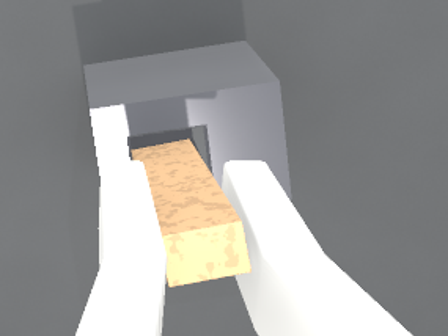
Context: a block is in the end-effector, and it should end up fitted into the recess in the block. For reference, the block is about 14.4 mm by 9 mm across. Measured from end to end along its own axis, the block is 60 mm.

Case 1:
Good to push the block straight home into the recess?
Not yet. Tilt the block's rear end 10° farther from the camera, pivoting on its leading end. Twist it 3° clockwise, as seen from its rear end. Shift the block 2 mm right. Then slide it straight in.

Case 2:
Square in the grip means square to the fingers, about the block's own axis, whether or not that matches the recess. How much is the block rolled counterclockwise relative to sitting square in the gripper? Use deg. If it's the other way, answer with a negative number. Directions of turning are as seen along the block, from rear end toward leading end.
12

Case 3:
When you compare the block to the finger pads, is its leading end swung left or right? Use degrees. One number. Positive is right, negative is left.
3
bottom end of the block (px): x=163, y=162
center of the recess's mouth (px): x=169, y=157
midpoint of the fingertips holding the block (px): x=181, y=197
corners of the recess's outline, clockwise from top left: x=129, y=138, x=203, y=127, x=209, y=175, x=136, y=185
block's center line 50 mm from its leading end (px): x=195, y=233

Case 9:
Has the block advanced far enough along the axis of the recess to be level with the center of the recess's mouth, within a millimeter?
yes
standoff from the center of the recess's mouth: 1 mm
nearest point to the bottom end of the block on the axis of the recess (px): x=170, y=158
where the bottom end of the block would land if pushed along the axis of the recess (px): x=163, y=160
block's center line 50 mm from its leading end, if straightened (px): x=201, y=276
